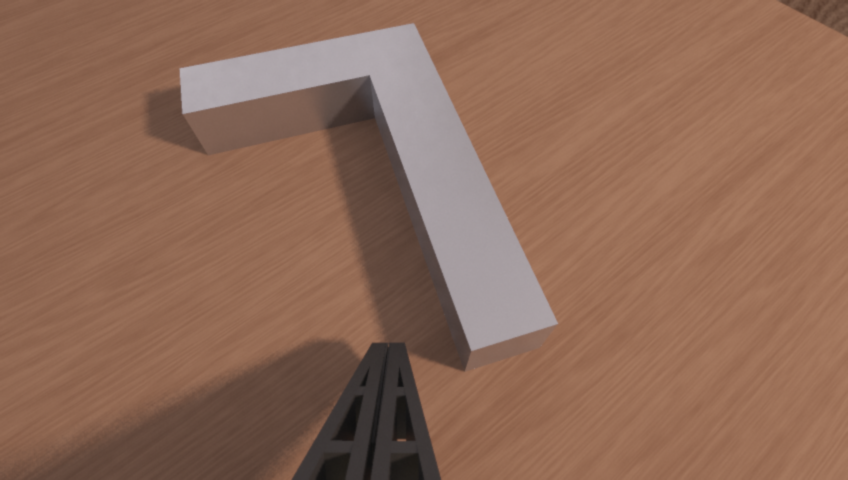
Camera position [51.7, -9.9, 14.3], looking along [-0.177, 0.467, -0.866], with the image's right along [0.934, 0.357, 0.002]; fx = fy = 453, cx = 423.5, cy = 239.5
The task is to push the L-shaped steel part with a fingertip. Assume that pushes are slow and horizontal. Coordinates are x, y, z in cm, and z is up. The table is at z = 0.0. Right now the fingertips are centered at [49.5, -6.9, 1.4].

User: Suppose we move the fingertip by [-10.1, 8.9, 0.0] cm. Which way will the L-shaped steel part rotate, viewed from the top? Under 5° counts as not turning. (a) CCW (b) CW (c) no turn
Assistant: b

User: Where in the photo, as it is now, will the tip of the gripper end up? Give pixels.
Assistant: [251, 72]

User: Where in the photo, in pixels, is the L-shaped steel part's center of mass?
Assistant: [380, 143]

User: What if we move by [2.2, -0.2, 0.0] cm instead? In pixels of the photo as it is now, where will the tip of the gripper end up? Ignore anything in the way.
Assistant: [460, 390]

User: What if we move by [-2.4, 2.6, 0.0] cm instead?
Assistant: [353, 256]

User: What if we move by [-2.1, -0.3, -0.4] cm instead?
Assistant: [321, 345]

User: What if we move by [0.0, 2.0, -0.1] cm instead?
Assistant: [414, 298]
